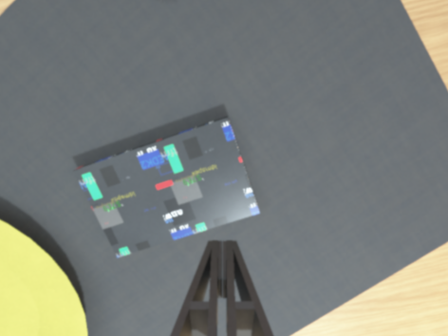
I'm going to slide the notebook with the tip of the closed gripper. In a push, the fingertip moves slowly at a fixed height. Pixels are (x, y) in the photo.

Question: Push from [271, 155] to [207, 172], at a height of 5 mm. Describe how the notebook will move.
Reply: It slides along with almost no turn.
